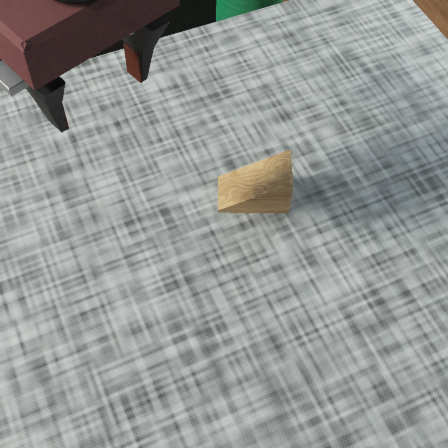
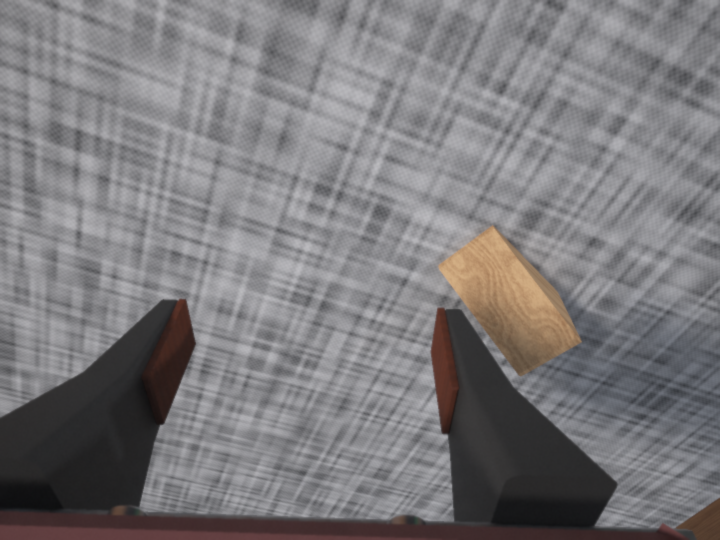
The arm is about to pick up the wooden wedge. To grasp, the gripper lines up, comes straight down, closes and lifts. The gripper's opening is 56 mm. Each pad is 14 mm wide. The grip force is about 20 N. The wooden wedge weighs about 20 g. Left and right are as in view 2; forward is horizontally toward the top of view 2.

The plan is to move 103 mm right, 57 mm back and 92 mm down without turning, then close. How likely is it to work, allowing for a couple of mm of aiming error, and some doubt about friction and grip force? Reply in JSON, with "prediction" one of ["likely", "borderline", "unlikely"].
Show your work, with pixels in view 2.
Open fingertips: [507, 283] and [634, 287]
Their height above the table: 18 mm
Way in: clear.
The fingers overlap it by 8 mm from their tips.
They meet a corner or a slope.
That's too steep for friction to hold.
Answer: {"prediction": "unlikely"}
